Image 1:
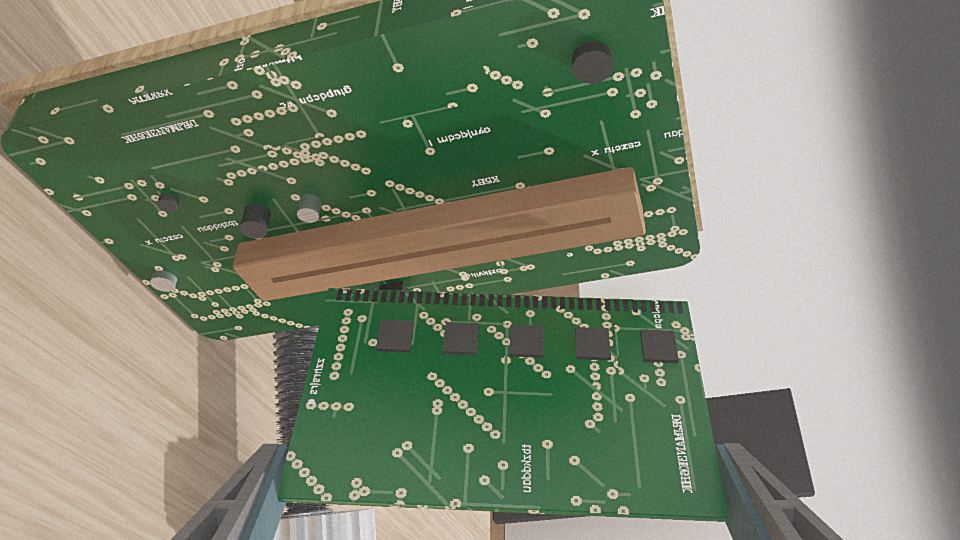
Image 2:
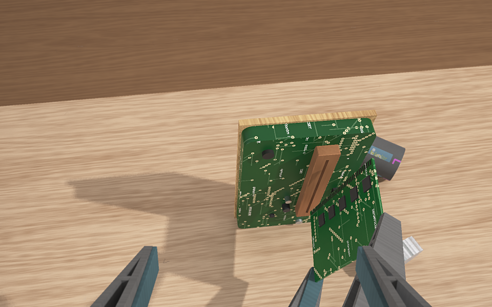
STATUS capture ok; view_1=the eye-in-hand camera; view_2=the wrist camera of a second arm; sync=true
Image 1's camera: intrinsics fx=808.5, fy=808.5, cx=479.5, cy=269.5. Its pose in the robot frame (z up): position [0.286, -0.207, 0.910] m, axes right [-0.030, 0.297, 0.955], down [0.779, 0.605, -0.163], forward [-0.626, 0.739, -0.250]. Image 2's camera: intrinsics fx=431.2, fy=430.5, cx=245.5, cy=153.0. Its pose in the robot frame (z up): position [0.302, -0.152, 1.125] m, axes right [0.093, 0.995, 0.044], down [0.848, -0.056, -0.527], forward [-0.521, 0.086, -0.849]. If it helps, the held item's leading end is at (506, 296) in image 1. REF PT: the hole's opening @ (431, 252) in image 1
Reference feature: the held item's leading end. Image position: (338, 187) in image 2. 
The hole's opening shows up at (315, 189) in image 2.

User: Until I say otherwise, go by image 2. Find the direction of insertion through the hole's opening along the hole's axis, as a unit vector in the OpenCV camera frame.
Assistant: [-0.12, -0.85, 0.52]

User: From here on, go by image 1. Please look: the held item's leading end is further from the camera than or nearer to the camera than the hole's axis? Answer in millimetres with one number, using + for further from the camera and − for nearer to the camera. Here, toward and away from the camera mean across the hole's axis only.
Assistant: 6

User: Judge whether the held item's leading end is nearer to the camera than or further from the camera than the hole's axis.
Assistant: further

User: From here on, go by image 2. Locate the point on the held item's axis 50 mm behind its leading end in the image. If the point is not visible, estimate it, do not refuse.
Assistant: (346, 259)

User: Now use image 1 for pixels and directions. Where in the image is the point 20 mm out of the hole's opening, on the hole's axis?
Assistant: (425, 326)

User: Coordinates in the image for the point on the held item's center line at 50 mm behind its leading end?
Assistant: (500, 495)

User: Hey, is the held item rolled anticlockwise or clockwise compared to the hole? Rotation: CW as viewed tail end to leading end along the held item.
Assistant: clockwise

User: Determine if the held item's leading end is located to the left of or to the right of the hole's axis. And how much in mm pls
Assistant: right, 17 mm

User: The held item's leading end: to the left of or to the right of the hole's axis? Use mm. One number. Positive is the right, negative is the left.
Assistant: 17

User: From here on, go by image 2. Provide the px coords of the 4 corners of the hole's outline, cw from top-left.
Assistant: (325, 161), (328, 161), (308, 212), (305, 212)

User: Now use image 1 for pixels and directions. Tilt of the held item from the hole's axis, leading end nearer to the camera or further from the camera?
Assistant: further

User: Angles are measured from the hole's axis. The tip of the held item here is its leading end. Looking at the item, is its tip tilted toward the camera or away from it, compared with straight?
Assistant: away

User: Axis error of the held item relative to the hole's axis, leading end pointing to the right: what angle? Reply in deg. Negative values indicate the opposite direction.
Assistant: 2

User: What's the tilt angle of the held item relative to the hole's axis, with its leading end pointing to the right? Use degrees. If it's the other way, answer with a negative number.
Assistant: 2

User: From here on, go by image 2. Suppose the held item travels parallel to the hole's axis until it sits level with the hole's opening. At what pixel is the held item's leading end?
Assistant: (336, 178)

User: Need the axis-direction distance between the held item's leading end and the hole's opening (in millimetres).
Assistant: 7 mm

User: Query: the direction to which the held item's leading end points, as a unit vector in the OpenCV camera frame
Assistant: [0.02, -0.84, 0.54]

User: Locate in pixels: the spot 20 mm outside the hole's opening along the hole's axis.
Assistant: (321, 215)

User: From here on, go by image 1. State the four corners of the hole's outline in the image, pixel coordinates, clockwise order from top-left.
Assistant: (274, 277), (602, 218), (604, 224), (278, 282)

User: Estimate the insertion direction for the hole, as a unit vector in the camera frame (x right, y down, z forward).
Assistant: [0.02, -0.80, 0.60]

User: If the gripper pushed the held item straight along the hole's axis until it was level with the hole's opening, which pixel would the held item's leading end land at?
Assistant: (507, 271)
